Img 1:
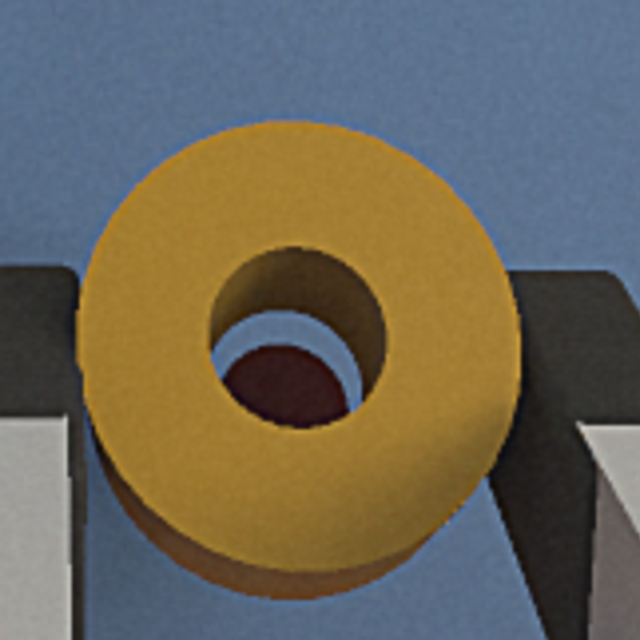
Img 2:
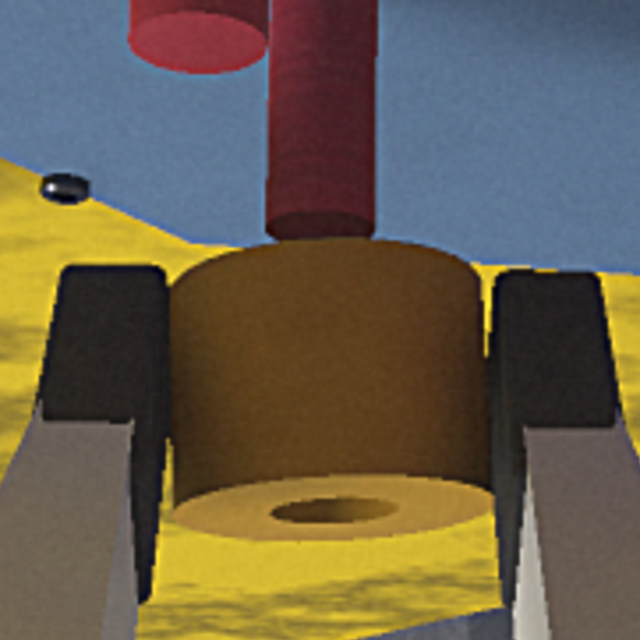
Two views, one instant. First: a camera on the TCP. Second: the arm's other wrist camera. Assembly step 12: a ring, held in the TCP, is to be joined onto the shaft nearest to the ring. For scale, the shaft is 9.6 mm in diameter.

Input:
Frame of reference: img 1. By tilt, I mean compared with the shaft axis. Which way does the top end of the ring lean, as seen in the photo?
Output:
Left
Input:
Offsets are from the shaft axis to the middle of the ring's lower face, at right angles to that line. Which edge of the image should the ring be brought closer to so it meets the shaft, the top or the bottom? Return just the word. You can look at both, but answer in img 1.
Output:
bottom
